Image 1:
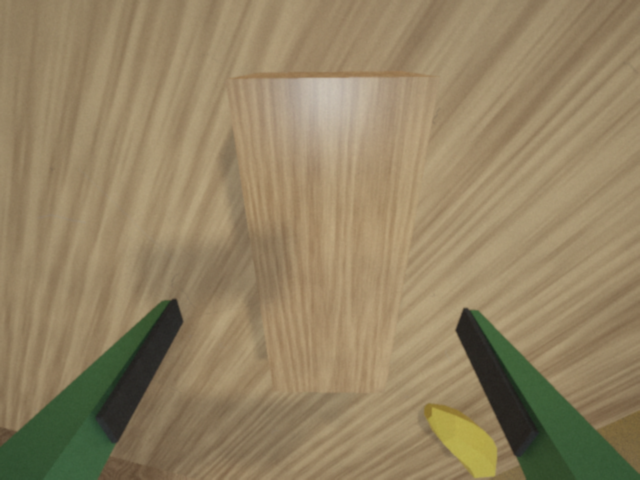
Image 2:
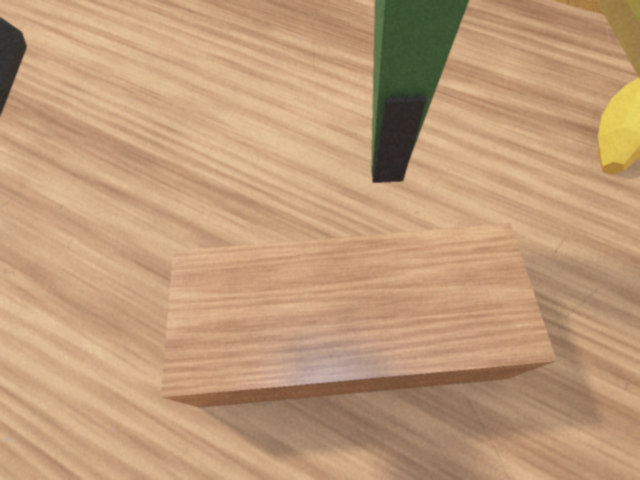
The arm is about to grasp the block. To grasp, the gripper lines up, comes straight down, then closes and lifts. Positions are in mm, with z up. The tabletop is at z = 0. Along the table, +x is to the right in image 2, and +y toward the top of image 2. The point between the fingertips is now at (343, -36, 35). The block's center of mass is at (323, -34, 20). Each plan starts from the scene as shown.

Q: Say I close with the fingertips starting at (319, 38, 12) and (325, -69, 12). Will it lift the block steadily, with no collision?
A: Yes

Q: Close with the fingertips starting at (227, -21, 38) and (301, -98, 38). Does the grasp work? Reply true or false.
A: false

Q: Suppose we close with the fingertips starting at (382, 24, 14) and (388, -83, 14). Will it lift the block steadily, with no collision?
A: Yes

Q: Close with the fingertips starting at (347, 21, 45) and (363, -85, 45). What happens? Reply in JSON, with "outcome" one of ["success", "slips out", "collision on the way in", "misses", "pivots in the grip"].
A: {"outcome": "misses"}

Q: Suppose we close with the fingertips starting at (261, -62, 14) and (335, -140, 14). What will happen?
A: A finger hits the block on the way in.

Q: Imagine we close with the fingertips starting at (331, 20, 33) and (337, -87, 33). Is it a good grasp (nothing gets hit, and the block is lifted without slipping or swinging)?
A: Yes

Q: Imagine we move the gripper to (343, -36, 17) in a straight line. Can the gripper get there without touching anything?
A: Yes.

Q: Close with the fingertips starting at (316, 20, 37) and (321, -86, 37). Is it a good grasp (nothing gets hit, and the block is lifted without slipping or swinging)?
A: Yes

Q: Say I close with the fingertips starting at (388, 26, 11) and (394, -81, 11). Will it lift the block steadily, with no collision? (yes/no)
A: no

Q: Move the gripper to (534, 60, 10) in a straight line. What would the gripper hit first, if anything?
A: The banana

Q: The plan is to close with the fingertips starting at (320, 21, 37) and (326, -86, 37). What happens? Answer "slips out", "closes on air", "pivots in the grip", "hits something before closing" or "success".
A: success

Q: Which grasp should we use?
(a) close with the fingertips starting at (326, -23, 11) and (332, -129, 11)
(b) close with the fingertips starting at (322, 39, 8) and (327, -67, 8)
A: (b)
